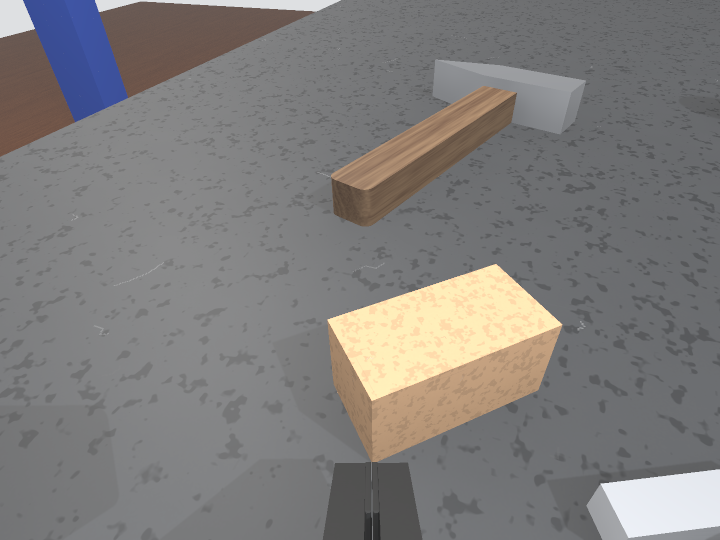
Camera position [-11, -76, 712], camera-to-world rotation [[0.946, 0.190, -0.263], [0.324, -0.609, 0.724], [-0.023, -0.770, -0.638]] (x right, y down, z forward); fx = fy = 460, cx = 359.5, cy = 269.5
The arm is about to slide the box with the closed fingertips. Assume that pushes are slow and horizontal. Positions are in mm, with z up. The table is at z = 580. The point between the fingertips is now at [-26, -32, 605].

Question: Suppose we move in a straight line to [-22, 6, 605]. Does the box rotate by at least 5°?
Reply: Yes.
